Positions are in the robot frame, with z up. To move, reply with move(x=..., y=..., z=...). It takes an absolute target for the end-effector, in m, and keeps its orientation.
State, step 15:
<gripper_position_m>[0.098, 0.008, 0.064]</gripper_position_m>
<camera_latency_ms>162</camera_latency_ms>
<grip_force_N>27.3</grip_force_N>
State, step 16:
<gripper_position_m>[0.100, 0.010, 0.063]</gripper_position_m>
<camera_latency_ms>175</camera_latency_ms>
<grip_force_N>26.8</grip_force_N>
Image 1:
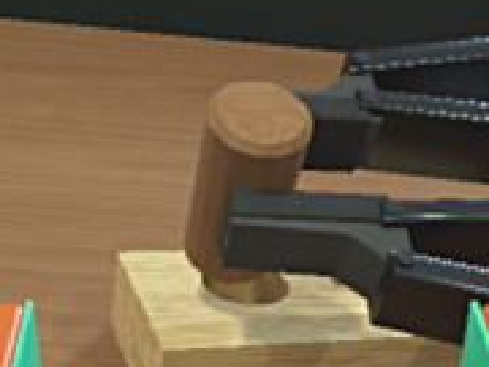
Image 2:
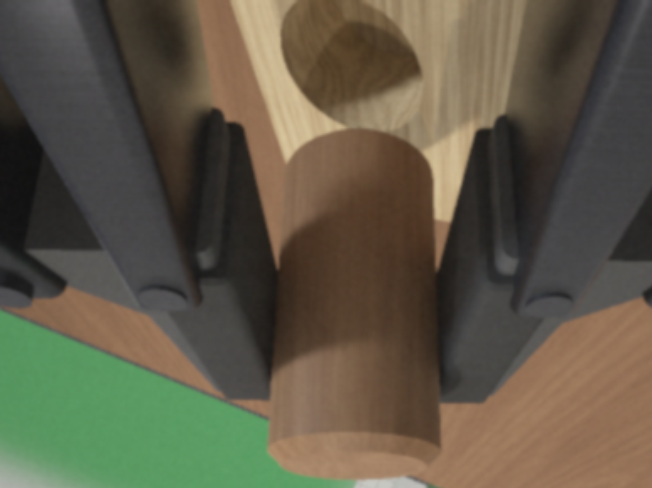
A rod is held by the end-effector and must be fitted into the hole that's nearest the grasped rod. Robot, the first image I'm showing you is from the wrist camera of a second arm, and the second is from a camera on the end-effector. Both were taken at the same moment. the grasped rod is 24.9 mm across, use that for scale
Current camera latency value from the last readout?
175 ms

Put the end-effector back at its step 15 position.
move(x=0.098, y=0.008, z=0.064)

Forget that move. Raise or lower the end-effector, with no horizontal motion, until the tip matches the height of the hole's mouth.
move(x=0.100, y=0.010, z=0.050)
